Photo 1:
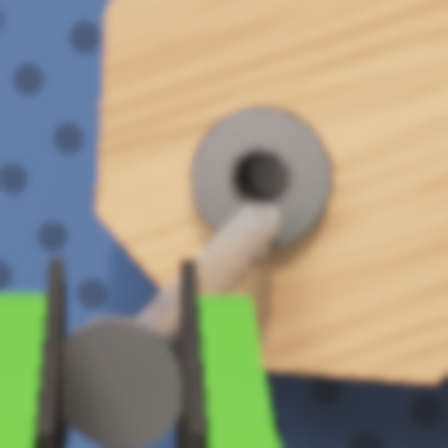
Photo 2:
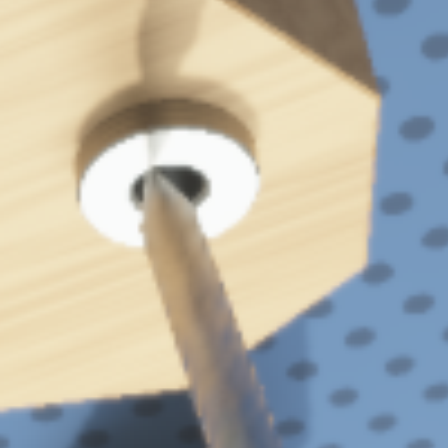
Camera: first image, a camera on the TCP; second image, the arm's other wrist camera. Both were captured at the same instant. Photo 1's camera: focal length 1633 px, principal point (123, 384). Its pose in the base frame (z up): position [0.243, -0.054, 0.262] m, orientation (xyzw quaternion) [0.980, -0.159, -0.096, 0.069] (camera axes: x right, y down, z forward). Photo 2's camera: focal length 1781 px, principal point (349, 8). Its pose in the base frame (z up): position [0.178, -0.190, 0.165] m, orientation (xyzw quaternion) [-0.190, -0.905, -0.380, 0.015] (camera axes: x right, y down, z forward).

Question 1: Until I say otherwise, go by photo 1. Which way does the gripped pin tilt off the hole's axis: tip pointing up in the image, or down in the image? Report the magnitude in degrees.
up, 10.2 degrees

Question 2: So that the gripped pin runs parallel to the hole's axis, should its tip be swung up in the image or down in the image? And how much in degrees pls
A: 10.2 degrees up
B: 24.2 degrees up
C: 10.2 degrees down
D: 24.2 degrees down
C

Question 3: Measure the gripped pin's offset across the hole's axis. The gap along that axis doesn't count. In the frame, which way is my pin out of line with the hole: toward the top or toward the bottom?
bottom

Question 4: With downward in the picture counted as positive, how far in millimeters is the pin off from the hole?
+4.0 mm

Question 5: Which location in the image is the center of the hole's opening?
(260, 178)

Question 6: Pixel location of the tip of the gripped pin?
(272, 209)

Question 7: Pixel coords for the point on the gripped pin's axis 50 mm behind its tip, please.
(173, 321)

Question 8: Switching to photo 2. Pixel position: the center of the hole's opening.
(169, 191)

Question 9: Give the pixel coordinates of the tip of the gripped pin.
(150, 170)

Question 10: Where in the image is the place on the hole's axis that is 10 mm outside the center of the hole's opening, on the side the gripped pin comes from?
(179, 267)

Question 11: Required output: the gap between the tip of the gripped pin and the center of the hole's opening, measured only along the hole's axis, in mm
0.3 mm

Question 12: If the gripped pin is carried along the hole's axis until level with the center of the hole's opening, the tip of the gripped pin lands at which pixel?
(150, 167)

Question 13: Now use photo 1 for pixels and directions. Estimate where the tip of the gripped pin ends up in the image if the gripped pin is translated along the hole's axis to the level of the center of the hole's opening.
(272, 208)

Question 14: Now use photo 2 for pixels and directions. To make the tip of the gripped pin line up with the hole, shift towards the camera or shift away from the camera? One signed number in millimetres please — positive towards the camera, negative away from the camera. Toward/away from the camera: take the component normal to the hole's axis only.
-4.0

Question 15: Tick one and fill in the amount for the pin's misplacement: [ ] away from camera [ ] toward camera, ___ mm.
Toward camera, 4.0 mm

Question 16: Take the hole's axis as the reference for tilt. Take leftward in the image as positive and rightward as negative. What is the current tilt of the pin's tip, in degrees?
7.4°
